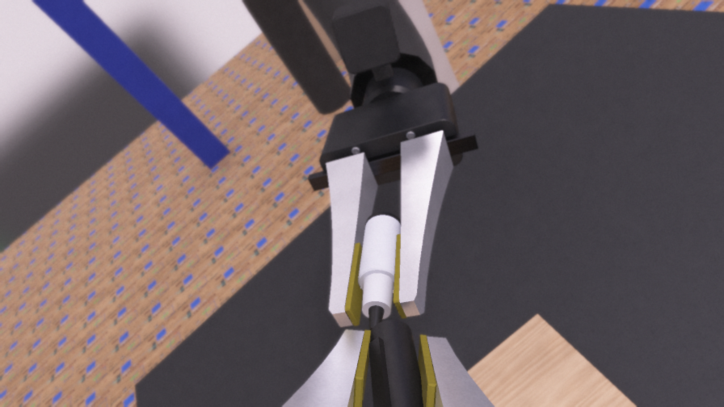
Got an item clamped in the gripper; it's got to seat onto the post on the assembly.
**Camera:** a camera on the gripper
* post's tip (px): (374, 330)
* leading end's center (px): (390, 335)
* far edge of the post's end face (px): (374, 333)
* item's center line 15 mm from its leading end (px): (395, 368)
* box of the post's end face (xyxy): [369, 327, 379, 333]
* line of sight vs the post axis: 54°
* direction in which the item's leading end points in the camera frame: [-0.05, -0.49, 0.87]
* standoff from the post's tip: 1.7 mm
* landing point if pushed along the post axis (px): (390, 331)
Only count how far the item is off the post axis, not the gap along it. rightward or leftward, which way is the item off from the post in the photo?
rightward
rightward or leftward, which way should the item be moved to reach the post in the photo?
leftward
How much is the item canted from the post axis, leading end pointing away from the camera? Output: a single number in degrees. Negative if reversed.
8
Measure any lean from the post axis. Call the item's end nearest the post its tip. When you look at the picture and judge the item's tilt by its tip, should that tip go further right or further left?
The tip should go further right.
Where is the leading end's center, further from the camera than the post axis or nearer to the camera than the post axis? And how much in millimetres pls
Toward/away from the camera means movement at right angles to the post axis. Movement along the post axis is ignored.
0.6 mm nearer
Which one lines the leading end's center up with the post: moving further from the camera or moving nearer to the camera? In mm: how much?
0.6 mm further
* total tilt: 12°
